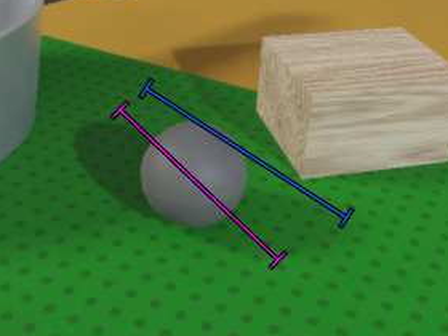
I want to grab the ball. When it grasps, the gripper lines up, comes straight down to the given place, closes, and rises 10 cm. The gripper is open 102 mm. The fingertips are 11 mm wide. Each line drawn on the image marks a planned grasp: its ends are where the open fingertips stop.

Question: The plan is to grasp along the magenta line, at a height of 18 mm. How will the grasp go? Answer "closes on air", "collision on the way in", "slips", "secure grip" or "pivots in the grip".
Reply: secure grip
